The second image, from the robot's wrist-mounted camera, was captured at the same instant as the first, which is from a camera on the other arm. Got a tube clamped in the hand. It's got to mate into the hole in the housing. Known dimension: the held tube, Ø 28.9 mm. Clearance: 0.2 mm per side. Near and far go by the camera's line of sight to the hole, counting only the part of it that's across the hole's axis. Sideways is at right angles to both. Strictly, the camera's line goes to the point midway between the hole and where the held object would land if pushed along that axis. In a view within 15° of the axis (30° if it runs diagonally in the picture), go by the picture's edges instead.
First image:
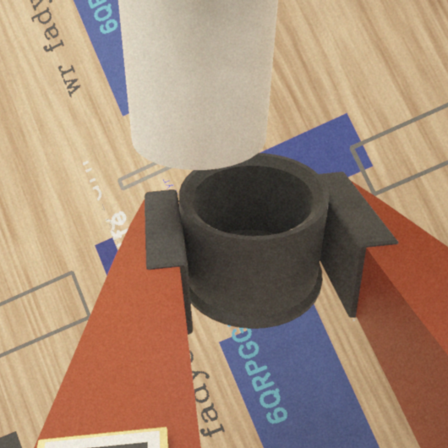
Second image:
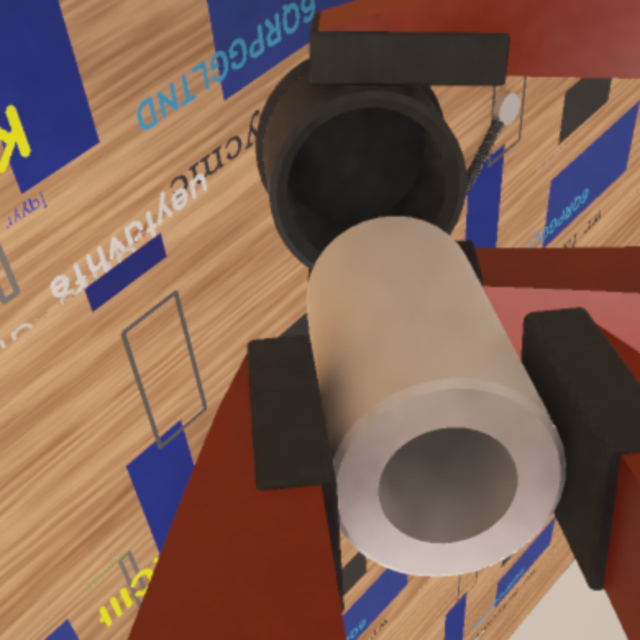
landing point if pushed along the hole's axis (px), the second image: (375, 257)

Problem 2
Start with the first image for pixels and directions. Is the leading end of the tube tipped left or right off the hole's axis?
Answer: left

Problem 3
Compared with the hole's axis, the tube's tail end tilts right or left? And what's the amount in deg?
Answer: right, 2 degrees
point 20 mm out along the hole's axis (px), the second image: (384, 234)
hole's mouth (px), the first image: (252, 191)
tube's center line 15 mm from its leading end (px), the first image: (198, 66)
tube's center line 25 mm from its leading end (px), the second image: (409, 362)

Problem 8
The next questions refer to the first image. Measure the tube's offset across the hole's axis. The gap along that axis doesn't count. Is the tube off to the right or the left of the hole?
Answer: It's off to the left.

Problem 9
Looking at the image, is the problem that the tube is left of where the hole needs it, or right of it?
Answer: It's left of it.
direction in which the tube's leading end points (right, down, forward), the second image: [-0.02, -0.51, 0.86]
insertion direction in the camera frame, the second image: [-0.06, -0.55, 0.84]
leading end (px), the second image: (389, 297)
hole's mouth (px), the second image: (368, 192)

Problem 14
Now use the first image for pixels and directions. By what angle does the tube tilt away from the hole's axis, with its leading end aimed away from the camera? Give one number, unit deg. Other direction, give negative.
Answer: -2
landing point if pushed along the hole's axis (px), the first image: (201, 201)
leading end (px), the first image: (198, 135)
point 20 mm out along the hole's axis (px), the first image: (254, 115)

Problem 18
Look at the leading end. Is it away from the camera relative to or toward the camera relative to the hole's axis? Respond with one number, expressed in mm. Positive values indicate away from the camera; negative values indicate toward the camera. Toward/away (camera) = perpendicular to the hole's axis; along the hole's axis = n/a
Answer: -4
